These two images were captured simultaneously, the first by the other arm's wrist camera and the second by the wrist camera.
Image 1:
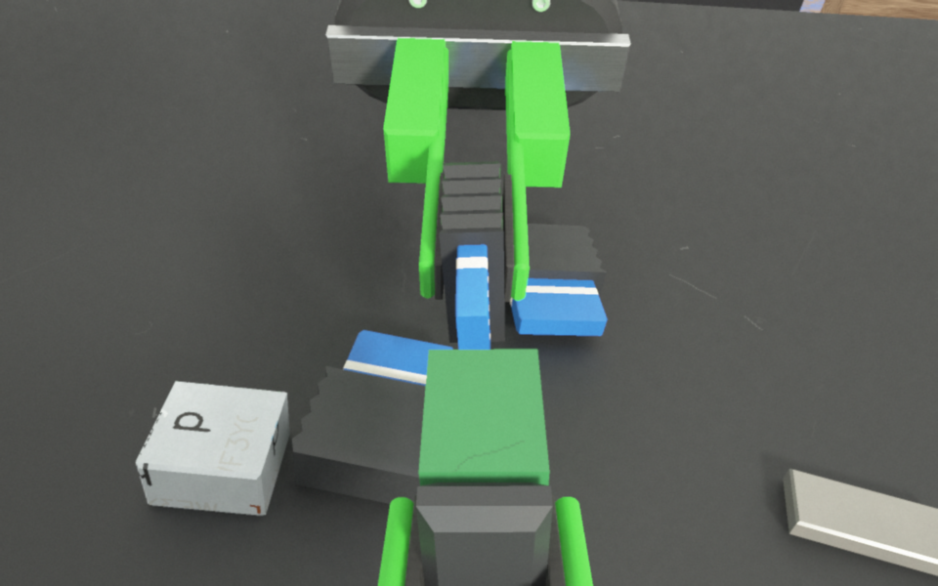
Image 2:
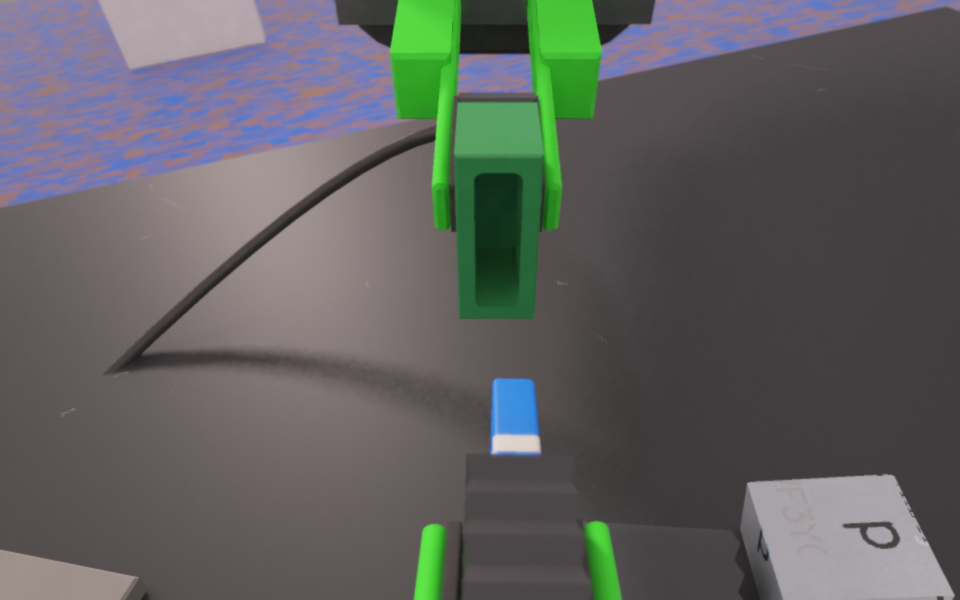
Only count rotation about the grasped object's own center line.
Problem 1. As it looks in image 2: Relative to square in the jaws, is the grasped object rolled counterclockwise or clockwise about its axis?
Clockwise
